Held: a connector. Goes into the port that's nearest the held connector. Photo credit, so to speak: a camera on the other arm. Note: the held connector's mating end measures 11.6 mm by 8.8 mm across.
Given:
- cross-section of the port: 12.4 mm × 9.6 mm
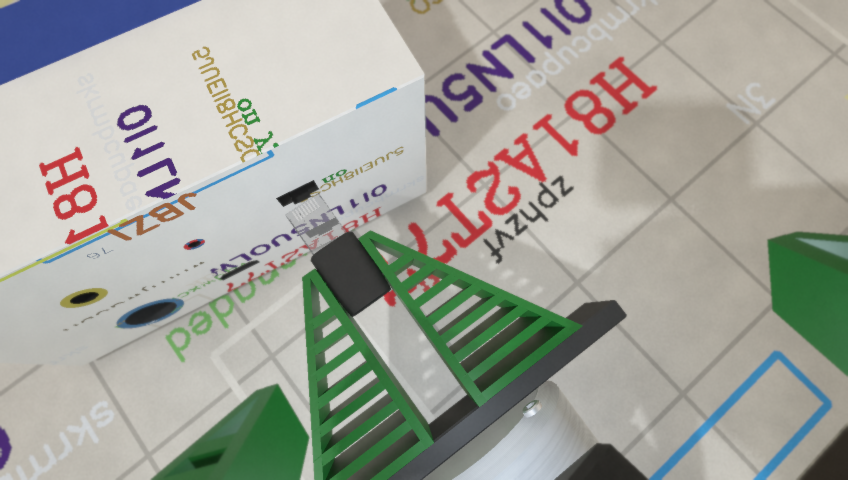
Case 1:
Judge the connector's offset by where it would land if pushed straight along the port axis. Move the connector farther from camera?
Yes

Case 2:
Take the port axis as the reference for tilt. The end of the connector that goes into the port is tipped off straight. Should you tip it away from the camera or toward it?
away

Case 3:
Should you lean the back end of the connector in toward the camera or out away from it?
toward

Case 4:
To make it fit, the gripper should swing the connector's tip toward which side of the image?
Right
